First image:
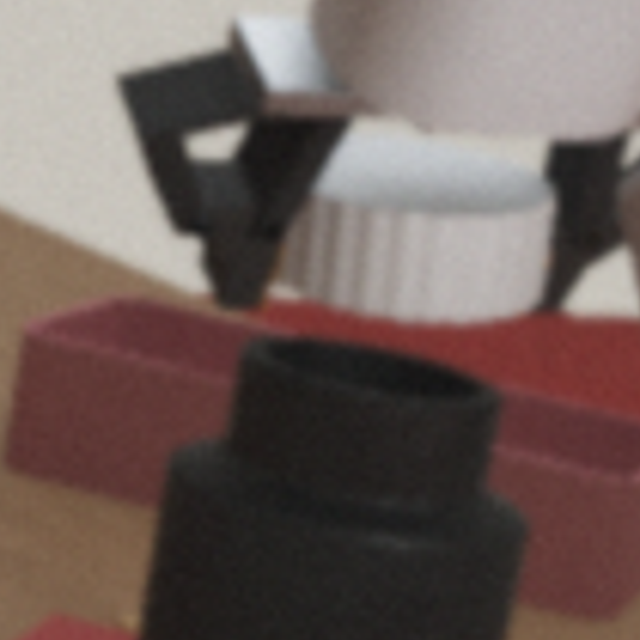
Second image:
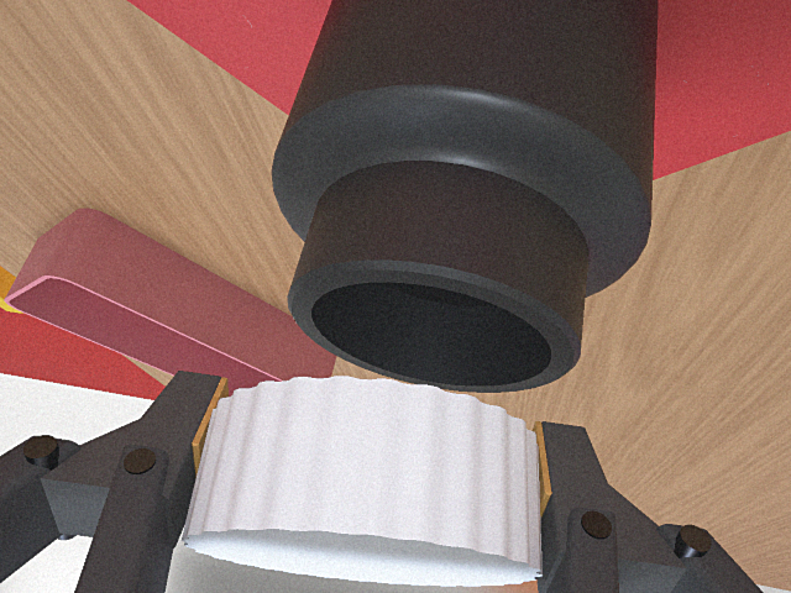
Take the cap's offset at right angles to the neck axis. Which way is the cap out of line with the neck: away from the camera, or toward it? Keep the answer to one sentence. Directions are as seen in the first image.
It is out of line away from the camera.

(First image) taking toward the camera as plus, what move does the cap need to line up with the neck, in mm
+9.4 mm

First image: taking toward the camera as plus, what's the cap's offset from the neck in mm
-9.4 mm

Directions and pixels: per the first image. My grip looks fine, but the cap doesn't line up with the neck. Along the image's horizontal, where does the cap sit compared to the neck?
To the right of it.

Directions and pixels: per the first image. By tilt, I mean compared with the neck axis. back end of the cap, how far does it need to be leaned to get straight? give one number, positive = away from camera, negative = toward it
+7°

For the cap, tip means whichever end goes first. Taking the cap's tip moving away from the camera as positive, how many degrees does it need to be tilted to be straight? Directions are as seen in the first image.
-7°

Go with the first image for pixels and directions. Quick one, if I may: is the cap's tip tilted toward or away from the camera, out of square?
Away

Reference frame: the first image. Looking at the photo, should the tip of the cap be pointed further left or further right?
It should be pointed further left.

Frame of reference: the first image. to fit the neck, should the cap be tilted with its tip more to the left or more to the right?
left
